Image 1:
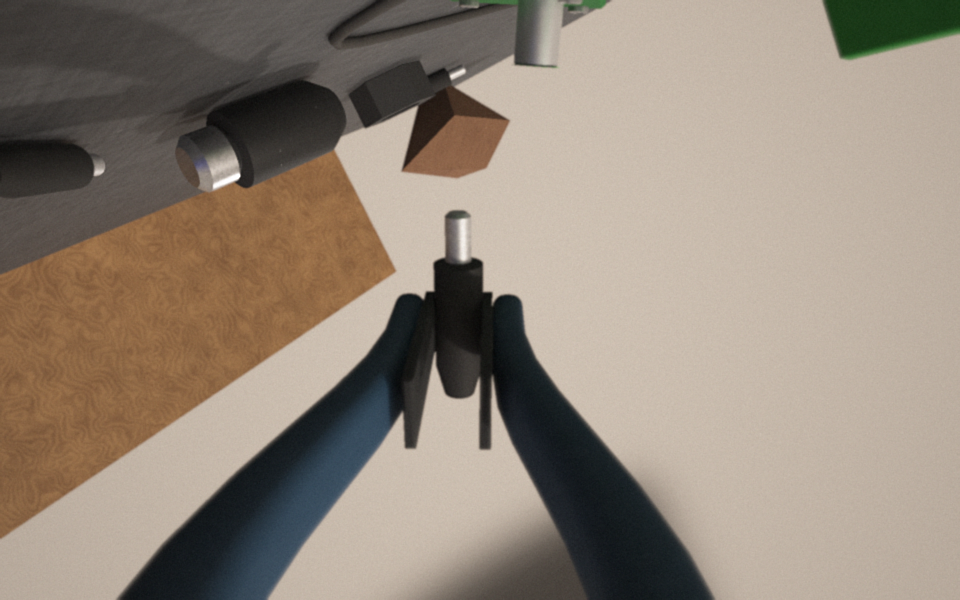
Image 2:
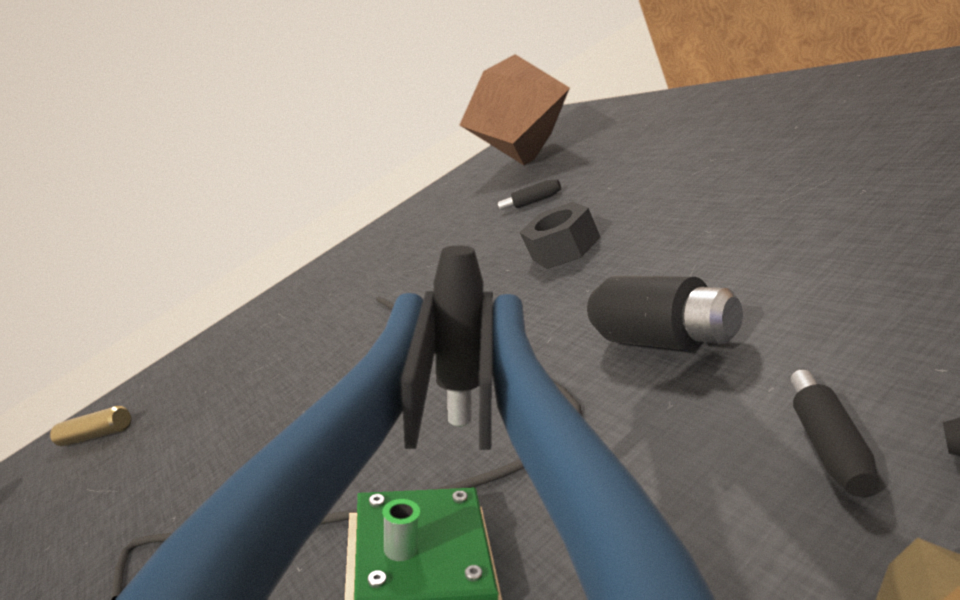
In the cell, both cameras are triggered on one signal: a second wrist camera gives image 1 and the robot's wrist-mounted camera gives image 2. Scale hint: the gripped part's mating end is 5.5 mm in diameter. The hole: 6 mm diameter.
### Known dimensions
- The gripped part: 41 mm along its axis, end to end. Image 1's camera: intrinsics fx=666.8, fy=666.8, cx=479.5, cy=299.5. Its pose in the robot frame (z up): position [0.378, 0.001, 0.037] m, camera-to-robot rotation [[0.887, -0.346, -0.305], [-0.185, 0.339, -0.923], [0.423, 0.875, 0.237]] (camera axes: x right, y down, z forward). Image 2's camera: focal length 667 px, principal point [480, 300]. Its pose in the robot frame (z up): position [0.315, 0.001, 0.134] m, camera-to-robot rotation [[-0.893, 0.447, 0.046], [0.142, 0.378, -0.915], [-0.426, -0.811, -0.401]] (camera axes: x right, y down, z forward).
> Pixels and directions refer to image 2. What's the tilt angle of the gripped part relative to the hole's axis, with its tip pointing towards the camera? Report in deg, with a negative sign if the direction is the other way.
+1
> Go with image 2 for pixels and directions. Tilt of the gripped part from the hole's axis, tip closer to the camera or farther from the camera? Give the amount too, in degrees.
closer, 1°
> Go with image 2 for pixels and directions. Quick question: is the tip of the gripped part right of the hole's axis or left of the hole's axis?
right
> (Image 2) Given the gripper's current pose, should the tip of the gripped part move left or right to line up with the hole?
left
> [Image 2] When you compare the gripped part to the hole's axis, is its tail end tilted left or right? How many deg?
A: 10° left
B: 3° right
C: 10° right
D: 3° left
D
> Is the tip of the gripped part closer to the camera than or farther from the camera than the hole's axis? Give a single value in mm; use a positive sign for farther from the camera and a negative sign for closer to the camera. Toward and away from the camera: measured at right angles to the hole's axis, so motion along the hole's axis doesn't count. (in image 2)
-3.9
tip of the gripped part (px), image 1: [457, 212]
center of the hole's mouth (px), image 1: [535, 66]
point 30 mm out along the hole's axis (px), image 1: [523, 218]
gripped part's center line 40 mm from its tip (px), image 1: [459, 385]
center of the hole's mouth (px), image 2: [401, 511]
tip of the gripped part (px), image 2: [459, 422]
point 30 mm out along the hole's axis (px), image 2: [402, 407]
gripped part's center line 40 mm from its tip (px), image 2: [458, 256]
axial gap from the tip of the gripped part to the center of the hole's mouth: 28.9 mm
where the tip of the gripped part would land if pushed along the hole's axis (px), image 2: [454, 522]
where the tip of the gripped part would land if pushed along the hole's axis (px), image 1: [464, 62]
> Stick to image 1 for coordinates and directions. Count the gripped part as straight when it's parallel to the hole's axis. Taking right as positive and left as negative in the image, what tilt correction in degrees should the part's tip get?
3°
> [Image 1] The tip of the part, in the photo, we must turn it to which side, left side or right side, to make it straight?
right
